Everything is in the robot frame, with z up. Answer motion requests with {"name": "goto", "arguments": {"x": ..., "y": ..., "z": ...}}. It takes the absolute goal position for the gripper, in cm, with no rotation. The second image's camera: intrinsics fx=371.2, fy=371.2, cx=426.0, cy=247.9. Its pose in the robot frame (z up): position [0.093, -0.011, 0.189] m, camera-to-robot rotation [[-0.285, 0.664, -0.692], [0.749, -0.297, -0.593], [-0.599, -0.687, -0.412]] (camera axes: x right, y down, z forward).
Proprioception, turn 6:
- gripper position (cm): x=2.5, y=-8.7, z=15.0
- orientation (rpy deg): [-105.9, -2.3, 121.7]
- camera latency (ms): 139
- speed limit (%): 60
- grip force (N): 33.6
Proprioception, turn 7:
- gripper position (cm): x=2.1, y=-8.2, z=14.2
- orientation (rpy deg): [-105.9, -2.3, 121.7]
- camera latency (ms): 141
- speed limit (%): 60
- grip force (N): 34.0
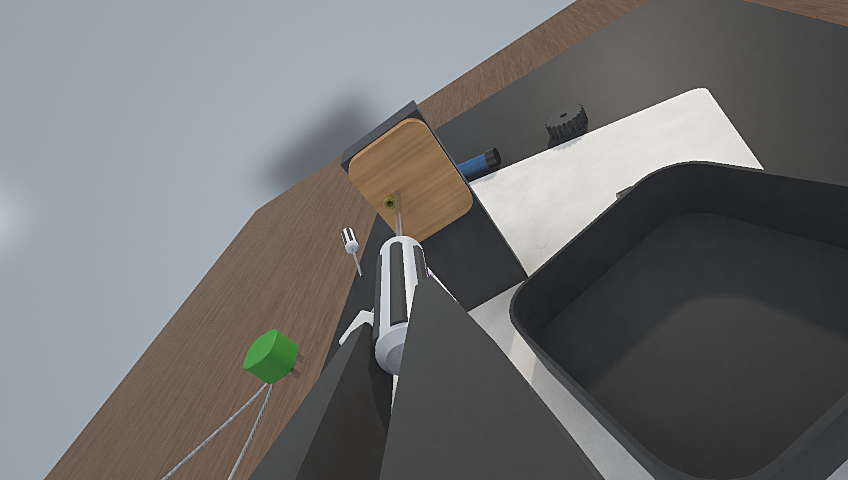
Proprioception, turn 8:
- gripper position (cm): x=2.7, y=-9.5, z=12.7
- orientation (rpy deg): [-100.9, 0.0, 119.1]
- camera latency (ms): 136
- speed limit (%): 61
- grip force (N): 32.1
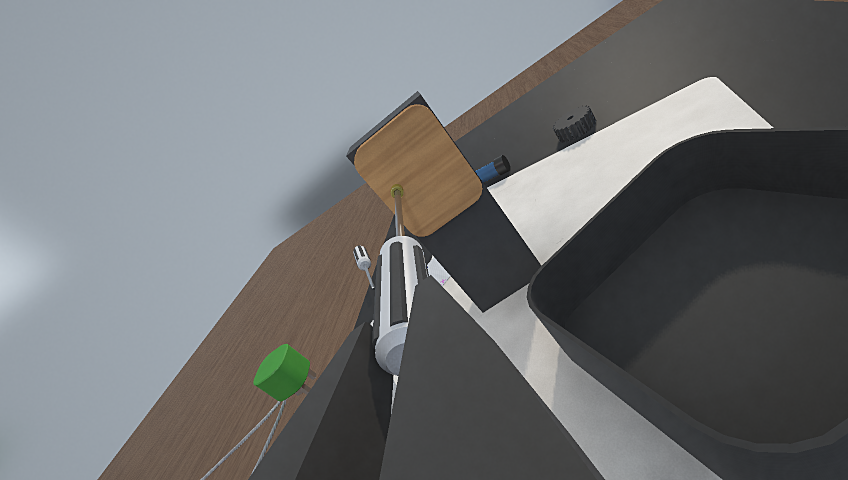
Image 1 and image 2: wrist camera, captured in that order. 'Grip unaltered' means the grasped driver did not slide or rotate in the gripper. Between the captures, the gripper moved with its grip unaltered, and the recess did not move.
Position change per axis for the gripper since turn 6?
x=0.2, y=-0.8, z=-2.3
